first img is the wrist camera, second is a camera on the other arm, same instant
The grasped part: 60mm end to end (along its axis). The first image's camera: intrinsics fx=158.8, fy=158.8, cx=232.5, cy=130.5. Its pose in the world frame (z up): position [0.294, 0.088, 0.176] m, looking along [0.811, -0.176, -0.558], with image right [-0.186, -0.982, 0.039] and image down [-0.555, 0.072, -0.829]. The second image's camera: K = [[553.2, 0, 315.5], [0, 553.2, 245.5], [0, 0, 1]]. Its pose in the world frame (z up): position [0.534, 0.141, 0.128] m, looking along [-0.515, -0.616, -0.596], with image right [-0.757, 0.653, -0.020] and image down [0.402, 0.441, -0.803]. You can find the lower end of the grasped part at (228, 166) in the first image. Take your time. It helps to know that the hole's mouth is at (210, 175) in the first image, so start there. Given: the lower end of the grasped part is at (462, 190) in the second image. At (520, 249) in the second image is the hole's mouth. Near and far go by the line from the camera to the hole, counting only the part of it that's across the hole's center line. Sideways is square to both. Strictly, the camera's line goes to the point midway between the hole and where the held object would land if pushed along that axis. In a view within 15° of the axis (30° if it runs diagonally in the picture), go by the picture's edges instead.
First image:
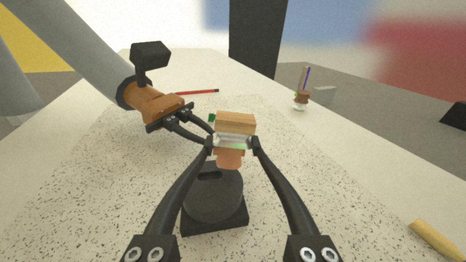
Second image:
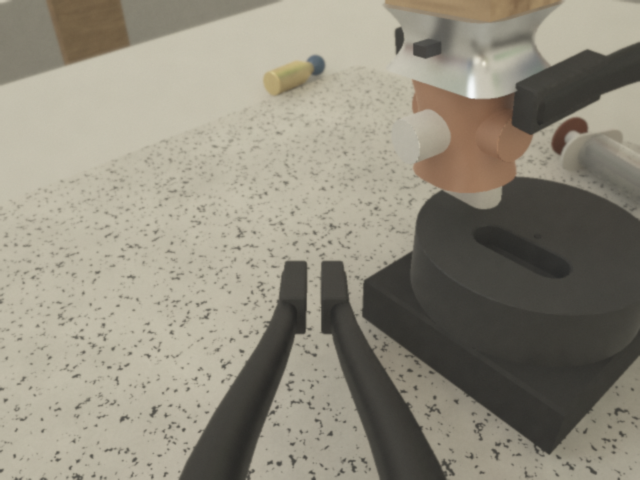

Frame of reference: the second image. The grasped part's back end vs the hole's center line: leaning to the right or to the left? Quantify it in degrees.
left, 7 degrees
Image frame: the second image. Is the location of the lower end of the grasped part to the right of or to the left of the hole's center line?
left
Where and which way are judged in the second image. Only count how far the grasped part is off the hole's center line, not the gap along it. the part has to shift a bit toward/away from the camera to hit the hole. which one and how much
toward, 9.1 mm
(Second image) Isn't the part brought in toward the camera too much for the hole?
No
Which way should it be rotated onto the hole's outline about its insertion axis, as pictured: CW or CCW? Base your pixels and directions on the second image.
CCW
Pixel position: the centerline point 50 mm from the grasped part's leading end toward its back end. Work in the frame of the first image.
(234, 126)
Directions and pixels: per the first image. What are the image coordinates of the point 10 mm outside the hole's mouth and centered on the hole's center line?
(209, 169)
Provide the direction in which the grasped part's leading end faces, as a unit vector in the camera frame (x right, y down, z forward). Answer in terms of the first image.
[-0.13, 0.86, 0.49]
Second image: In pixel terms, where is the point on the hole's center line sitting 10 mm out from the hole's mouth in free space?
(527, 218)
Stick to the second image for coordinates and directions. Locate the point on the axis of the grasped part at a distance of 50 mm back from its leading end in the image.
(467, 2)
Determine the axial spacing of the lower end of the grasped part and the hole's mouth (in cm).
1.01 cm
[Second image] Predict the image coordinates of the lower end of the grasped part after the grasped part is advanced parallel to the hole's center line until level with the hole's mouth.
(458, 220)
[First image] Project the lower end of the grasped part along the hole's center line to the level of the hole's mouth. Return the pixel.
(227, 172)
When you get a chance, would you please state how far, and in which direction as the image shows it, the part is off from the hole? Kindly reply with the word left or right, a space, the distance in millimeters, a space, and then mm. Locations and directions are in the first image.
right 20.0 mm
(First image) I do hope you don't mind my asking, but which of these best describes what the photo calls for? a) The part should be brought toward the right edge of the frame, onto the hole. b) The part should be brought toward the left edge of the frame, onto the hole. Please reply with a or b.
b
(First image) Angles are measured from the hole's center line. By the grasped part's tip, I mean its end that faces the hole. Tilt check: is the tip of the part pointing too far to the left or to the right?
left
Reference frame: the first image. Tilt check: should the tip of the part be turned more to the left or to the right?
right
